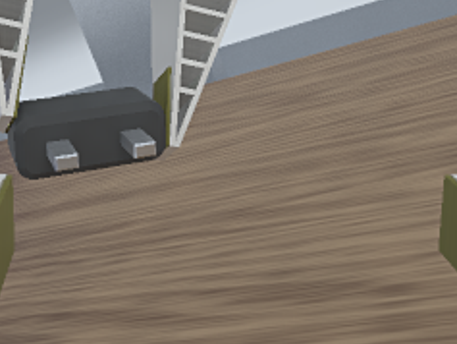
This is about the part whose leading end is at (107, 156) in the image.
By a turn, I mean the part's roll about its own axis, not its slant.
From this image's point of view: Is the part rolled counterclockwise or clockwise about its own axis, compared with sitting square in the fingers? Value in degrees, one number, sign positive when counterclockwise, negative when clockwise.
18
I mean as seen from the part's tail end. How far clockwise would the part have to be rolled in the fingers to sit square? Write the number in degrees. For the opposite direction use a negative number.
-18
